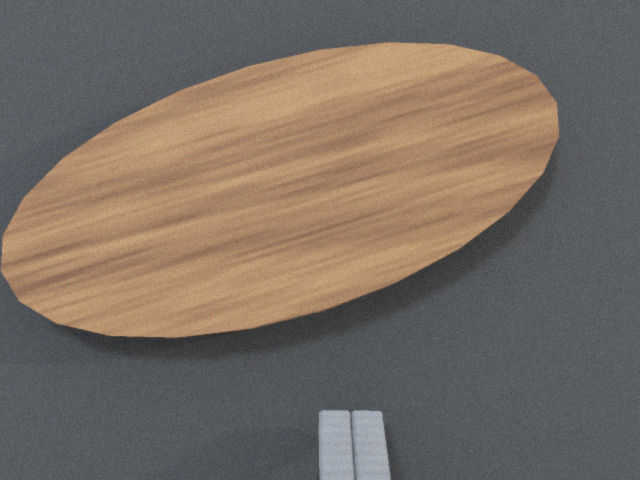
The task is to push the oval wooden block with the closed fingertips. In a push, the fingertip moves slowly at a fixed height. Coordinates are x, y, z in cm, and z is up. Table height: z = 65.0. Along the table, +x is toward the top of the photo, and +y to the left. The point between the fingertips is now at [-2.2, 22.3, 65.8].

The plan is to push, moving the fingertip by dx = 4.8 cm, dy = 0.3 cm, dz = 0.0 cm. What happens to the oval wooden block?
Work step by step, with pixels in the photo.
The push goes from [350, 420] to [339, 227].
In the photo, it goes mostly up.
The center of mass is at [287, 190].
The push's line passes right of the center of mass.
Pushing up, right of the center of mass, turns it counterclockwise.
Answer: It slides, and turns counterclockwise by about 10° (seen from above).
